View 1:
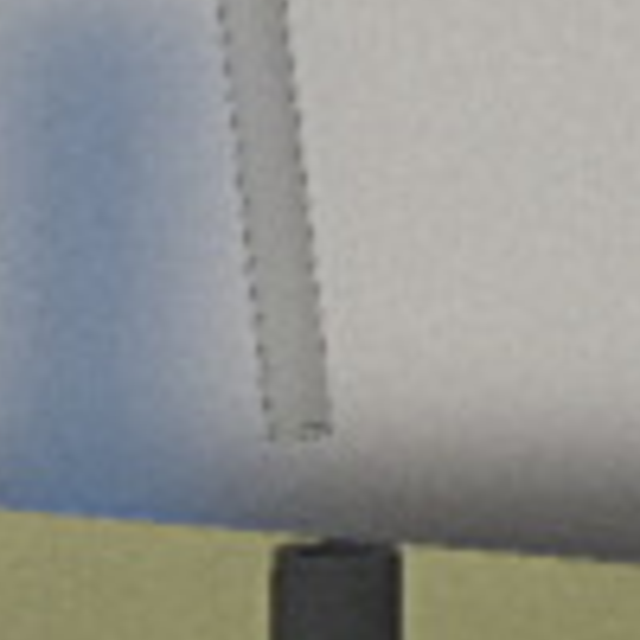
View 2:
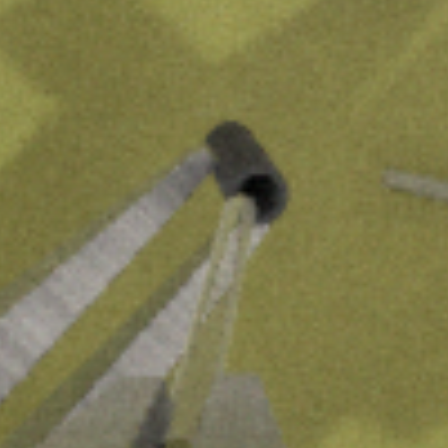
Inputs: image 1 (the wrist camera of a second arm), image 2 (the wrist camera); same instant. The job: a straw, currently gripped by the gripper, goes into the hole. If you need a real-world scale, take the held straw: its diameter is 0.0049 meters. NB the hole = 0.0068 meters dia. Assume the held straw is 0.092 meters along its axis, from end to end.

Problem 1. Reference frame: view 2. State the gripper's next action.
Tilt the straw's rear end 10 deg to the right, pivoting on its tip. Shift the straw 3.9 mm to the right. Then guide it straight in.
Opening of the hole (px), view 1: (337, 549)
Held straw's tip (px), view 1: (300, 432)
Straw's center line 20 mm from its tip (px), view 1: (269, 155)
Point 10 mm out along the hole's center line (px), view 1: (340, 409)
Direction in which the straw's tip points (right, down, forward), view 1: [0.10, 0.99, 0.06]
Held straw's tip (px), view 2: (240, 211)
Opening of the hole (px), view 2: (258, 195)
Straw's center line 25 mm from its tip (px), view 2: (228, 258)
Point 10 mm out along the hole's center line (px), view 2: (267, 209)
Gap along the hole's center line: 8.7 mm
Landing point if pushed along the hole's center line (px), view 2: (233, 199)
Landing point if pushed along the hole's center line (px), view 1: (297, 556)
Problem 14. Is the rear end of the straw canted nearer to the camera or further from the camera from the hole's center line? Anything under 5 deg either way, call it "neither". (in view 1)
Nearer
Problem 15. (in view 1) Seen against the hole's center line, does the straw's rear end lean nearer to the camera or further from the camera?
Nearer
